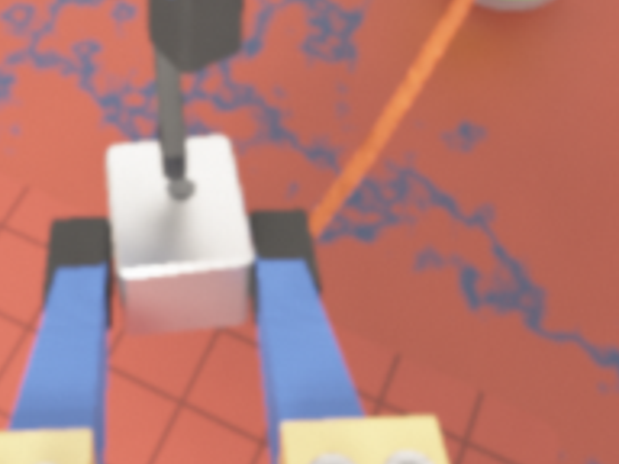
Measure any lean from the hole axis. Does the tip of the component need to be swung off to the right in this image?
No.
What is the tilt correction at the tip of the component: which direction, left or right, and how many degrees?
Left, 3°
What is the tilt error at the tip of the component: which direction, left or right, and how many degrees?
Right, 3°
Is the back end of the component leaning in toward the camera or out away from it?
away
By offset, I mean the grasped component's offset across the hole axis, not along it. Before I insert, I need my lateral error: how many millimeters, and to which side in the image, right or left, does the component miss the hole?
0.9 mm, left
